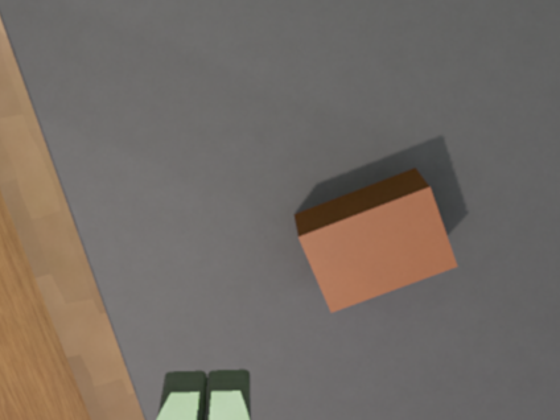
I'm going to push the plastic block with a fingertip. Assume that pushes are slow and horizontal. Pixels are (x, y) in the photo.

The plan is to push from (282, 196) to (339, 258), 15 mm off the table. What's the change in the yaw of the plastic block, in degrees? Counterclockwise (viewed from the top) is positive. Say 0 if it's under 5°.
42
